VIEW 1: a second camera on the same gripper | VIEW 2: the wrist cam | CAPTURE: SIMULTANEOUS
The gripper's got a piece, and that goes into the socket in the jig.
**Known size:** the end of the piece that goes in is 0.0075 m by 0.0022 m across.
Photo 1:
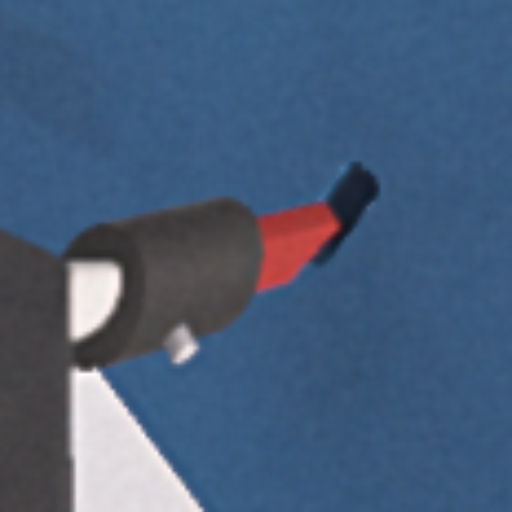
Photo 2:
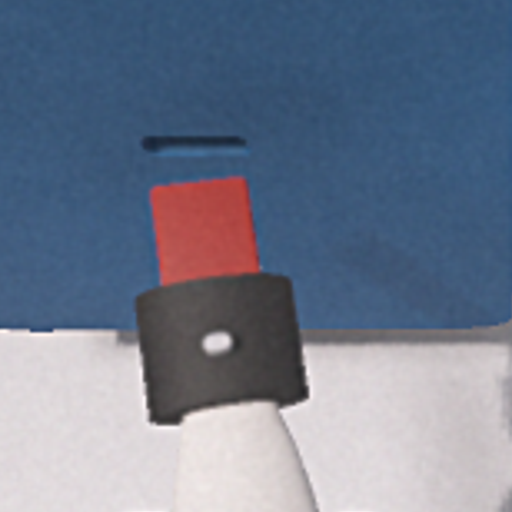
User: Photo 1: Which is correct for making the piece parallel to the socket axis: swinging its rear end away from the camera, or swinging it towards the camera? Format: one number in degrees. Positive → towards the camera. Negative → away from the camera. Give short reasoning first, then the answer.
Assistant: If it were straight, the piece would be seen about 36° from end-on
It's seen about 47° from end-on
Its rear end leans 47 - 36 = 11° away from the camera, so its leading end points towards the camera
Answer: 11

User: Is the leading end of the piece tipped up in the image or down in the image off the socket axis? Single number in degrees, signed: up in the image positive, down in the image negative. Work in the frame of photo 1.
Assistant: 4

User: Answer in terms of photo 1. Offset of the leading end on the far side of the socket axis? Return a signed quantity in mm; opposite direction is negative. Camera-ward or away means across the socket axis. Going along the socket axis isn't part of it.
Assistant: 0.0

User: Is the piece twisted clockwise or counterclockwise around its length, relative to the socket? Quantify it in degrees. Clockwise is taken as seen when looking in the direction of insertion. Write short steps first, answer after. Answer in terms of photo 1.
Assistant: Across its leading end, its midline runs from (297, 229) to (313, 255)
Matched to the socket, that would run from (296, 231) to (314, 253)
So it's rolled about 10° clockwise
Answer: 10° clockwise
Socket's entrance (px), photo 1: (335, 214)
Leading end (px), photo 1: (305, 242)
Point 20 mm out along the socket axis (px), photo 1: (150, 241)
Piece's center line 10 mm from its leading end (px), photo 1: (196, 271)
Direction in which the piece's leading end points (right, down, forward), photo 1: [0.73, -0.09, 0.68]
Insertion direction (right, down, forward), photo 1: [0.61, 0.01, 0.79]
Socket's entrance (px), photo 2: (196, 146)
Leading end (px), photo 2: (199, 187)
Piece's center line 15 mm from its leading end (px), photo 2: (224, 368)
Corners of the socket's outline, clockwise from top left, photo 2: (137, 137), (242, 136), (252, 154), (150, 155)
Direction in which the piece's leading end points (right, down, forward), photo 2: [-0.19, -0.96, 0.22]
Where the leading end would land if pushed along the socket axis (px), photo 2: (203, 139)
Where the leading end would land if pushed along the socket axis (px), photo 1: (339, 236)
